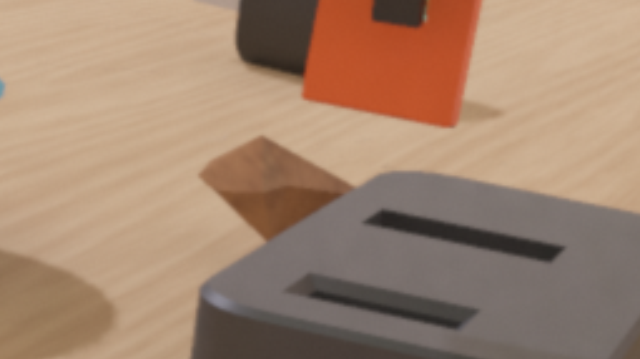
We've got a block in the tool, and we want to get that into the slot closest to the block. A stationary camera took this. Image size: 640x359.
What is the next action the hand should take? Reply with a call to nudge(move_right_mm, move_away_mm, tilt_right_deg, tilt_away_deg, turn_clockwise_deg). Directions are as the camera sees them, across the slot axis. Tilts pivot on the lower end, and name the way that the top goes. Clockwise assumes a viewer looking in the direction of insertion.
nudge(3.3, -3.0, -3, -9, 6)
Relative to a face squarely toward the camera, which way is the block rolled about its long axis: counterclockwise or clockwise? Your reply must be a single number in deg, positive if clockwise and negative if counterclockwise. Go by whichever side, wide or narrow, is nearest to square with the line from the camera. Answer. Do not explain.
8.7
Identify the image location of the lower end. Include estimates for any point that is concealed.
[379, 114]
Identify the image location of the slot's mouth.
[382, 300]
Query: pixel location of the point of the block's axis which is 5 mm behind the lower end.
[388, 67]
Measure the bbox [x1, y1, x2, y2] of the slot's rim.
[297, 277, 466, 325]
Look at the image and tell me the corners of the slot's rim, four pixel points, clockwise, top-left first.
[297, 291], [317, 277], [466, 310], [450, 325]
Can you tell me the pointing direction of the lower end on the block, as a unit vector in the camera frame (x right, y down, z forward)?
[-0.19, 0.98, 0.10]
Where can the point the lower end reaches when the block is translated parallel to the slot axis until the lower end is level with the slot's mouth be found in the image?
[353, 289]
